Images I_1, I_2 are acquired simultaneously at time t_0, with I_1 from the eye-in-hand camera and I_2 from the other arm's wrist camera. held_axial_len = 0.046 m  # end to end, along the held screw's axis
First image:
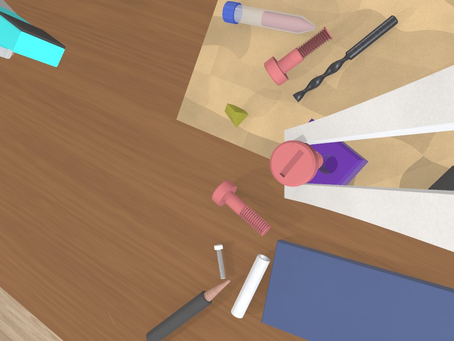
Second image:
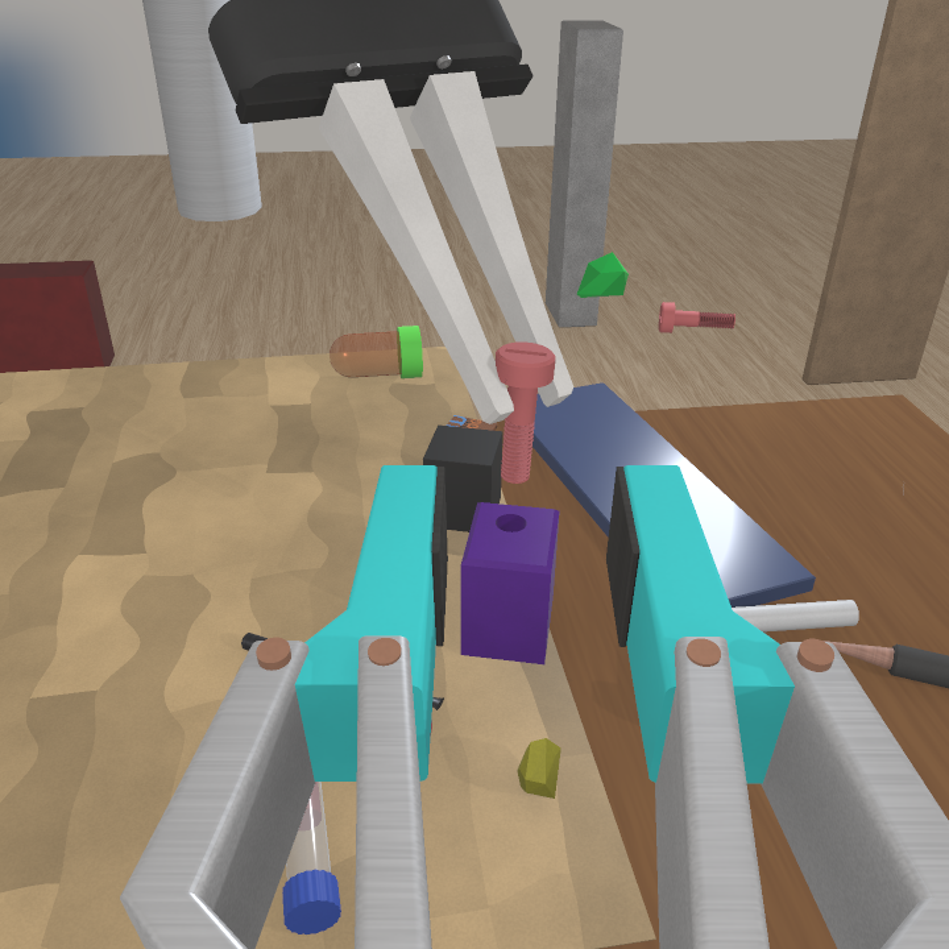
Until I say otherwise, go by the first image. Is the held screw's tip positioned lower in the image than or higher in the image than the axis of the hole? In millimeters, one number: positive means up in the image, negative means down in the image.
1.6

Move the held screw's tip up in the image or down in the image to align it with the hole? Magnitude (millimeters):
1.6 mm down

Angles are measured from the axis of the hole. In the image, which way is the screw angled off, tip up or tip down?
Tip up
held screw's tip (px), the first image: (313, 160)
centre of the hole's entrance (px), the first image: (327, 164)
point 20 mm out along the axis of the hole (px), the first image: (321, 163)
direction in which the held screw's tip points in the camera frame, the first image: [0.41, -0.05, 0.91]
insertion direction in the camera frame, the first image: [0.41, 0.00, 0.91]
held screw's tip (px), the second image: (514, 476)
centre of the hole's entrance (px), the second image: (511, 522)
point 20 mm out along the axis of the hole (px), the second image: (512, 475)
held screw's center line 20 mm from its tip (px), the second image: (519, 424)
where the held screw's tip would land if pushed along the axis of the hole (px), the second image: (512, 529)
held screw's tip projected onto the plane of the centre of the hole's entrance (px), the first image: (321, 161)
